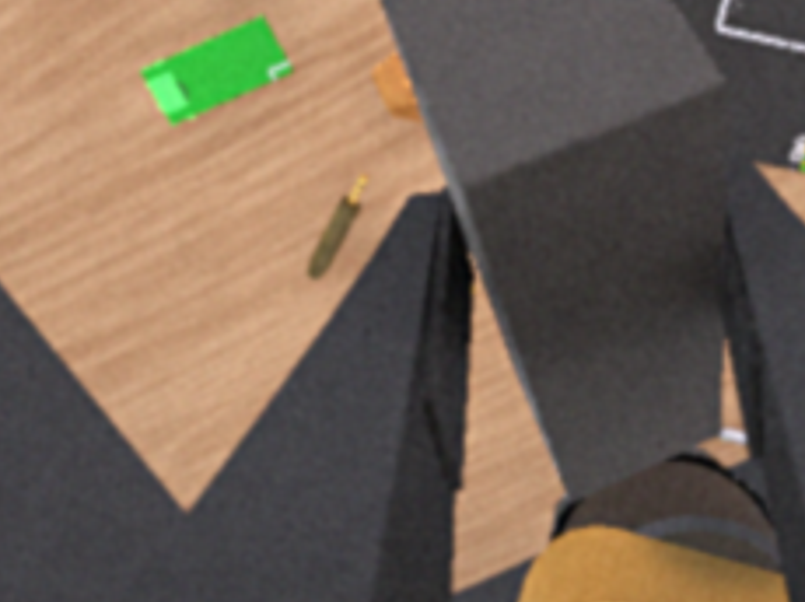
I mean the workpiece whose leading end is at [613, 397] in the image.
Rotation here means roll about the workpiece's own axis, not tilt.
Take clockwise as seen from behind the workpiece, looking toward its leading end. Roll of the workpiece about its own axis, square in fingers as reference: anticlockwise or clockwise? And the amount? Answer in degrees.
anticlockwise, 18°
